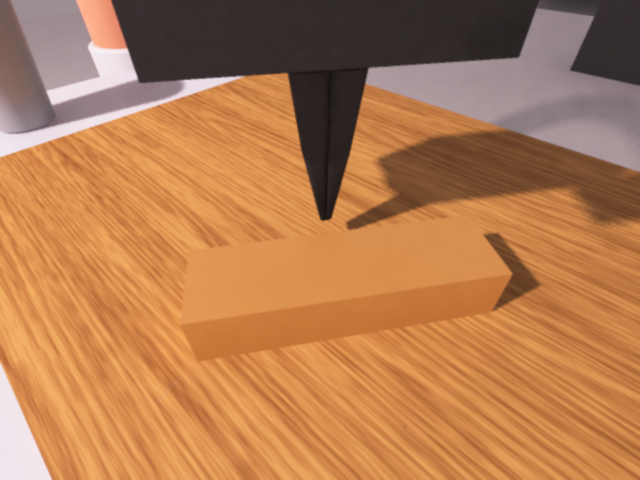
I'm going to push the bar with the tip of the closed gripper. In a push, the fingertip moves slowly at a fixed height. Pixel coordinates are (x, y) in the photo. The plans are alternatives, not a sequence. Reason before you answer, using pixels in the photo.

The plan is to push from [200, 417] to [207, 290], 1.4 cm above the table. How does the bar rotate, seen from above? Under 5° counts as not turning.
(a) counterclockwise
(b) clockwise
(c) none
Center of mass: [343, 282]
Looking along the push, its line passes 6.2 cm left of the center of mass.
Pushing on the left turns it clockwise.
Answer: b

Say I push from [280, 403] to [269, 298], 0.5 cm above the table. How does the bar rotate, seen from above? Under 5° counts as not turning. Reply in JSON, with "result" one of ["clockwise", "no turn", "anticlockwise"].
Center of mass: [343, 282]
Looking along the push, its line passes 3.5 cm left of the center of mass.
Pushing on the left turns it clockwise.
Answer: {"result": "clockwise"}

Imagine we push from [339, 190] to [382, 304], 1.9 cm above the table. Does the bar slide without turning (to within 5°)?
Center of mass: [343, 282]
Looking along the push, its line passes 1.2 cm left of the center of mass.
Pushing on the left turns it clockwise.
Answer: No
